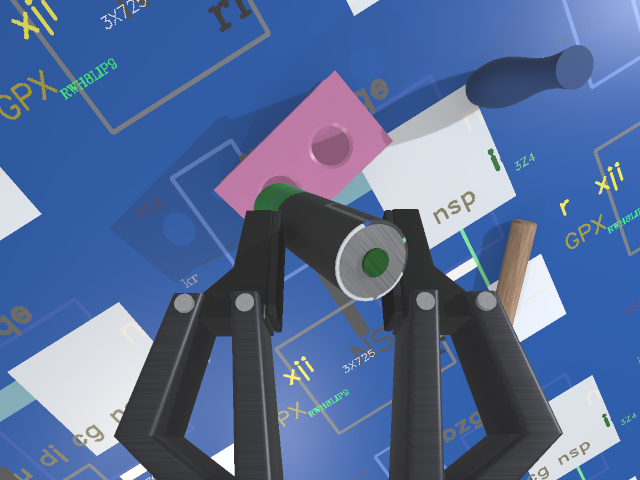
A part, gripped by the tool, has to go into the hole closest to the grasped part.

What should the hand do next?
Tilt the part's rear end 16.8° left, pivoting on its tip. Shift the part 4.0 mm right and 5.2 mm down in the image. Then guide it straight in.
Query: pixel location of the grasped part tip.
(278, 209)
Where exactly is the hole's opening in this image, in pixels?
(280, 195)
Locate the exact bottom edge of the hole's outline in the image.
(280, 213)
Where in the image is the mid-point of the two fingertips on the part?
(331, 225)
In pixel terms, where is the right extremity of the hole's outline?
(299, 194)
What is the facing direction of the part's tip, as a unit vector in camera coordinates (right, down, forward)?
[-0.43, -0.25, 0.87]
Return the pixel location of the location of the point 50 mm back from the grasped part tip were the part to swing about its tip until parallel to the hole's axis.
(286, 242)
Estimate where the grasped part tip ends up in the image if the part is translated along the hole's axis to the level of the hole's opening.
(273, 186)
